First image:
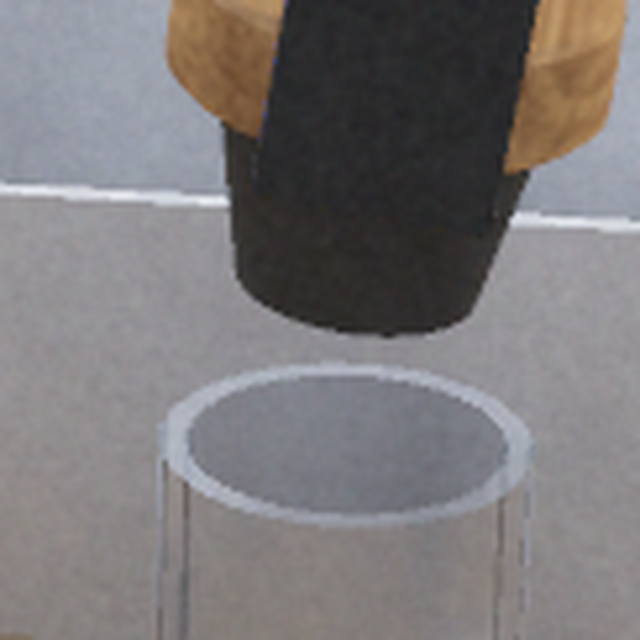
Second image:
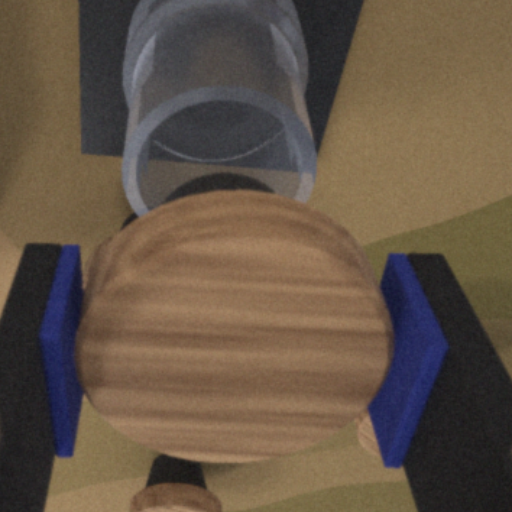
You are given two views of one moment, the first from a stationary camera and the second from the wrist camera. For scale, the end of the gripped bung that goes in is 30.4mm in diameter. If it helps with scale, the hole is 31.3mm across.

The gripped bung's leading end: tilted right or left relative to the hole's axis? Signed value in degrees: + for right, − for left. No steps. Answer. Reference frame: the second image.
-1
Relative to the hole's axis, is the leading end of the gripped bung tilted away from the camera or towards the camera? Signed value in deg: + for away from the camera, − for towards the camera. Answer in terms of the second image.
6
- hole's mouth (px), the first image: x=346, y=443
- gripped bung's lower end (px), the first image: x=356, y=282
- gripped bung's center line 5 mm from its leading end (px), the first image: x=363, y=234
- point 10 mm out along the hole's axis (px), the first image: x=350, y=348
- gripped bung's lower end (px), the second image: x=221, y=234
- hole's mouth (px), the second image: x=218, y=176
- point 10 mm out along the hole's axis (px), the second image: x=219, y=209
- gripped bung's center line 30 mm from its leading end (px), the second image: x=230, y=358
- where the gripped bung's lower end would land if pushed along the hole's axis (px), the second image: x=218, y=175
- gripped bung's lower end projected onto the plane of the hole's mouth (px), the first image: x=349, y=443
